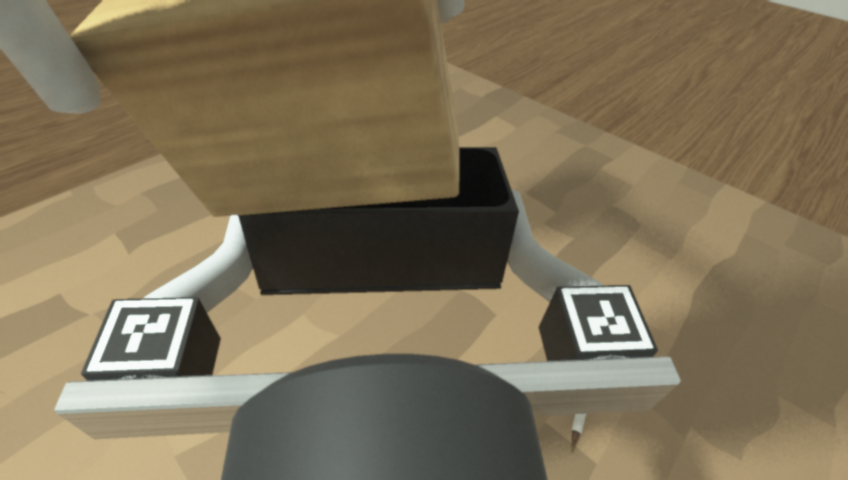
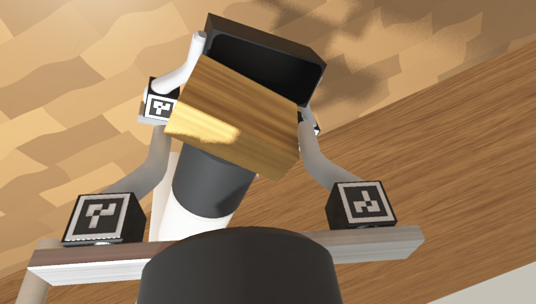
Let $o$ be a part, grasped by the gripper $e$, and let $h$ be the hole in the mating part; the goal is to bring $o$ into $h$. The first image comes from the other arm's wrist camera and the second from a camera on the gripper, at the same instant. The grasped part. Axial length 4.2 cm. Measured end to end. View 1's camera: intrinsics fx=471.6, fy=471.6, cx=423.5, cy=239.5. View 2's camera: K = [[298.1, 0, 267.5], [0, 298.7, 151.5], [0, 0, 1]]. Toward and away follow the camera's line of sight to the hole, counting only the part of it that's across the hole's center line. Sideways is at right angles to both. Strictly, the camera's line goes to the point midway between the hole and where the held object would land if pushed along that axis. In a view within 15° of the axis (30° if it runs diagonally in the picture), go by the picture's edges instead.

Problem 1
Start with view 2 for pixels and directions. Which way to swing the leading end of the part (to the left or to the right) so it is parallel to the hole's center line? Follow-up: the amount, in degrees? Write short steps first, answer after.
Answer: Leading end at (243, 93)
30 mm back along its center line: (236, 129)
If it were straight, that would be at (255, 125)
The difference has a component of 18.6 px to the left
At about 2.27 px/mm, that's 18.6 / 2.27 = 8.2 mm
Its tail end leans asin(8.2 / 30) = 16° that way, so its leading end points to the right
=> Left, 16°

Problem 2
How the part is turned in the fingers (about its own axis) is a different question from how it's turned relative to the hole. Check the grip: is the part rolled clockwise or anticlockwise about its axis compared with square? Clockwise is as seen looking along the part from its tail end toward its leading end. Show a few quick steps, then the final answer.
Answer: Across its leading end, its midline runs from (195, 68) to (287, 115)
Square in the fingers, that would run from (192, 90) to (295, 96)
So it's rolled about 27° clockwise
=> Clockwise

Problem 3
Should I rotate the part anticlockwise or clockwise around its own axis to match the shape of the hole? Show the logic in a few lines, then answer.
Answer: Across its leading end, its midline runs from (195, 68) to (287, 115)
Matched to the hole, that would run from (193, 74) to (290, 110)
So it's rolled about 8° clockwise
=> Anticlockwise

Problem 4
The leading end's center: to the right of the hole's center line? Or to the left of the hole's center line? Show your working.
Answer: Leading end at (243, 93), hole at (265, 73)
Gap along the axis ≈ 7.3 mm
Pushed straight in, it lands at (241, 87)
Its miss has a component of 27.7 px to the left
Scale that way ≈ 1.89 px/mm
Offset = 27.7 / 1.89 = 14.7 mm
=> Left

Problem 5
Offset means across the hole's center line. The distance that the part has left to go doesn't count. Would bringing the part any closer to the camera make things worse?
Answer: No

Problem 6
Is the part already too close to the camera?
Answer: No

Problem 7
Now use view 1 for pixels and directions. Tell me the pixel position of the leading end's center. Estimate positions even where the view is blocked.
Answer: (336, 177)

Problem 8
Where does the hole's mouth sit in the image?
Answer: (381, 176)

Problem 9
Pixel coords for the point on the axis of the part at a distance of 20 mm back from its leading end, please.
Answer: (301, 102)

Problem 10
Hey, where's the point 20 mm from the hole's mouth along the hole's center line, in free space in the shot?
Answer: (380, 101)

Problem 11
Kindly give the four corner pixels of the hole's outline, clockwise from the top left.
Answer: (263, 148), (493, 148), (513, 206), (243, 209)

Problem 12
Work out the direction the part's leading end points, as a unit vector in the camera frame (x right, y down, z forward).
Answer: [0.18, 0.60, 0.78]

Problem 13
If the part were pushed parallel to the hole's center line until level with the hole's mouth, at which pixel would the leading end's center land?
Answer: (338, 203)

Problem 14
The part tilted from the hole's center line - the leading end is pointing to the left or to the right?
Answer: Right
